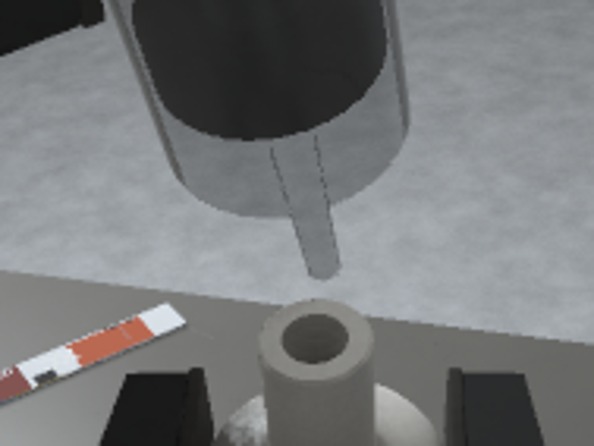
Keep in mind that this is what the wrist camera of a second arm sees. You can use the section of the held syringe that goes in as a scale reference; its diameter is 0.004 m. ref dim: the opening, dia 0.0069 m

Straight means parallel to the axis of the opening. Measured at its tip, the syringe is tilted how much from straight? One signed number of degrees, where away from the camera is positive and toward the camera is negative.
+8°
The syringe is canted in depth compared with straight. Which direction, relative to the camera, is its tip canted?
Away from the camera
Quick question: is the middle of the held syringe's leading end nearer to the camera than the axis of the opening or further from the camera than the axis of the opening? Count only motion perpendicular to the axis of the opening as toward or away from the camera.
nearer
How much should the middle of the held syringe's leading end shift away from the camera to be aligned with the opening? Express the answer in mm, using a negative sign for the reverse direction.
1
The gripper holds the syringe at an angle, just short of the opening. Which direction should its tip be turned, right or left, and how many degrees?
Left, 6 degrees
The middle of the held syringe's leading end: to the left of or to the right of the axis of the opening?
right
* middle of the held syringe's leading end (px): (324, 266)
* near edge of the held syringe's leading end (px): (325, 280)
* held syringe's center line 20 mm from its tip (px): (287, 124)
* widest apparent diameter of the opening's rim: 67 px
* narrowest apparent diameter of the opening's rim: 50 px
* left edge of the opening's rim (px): (281, 341)
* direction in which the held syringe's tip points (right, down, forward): [0.11, 0.62, 0.78]
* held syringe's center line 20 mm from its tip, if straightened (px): (312, 98)
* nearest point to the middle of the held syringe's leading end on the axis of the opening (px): (308, 257)
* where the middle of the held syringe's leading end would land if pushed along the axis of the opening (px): (329, 347)
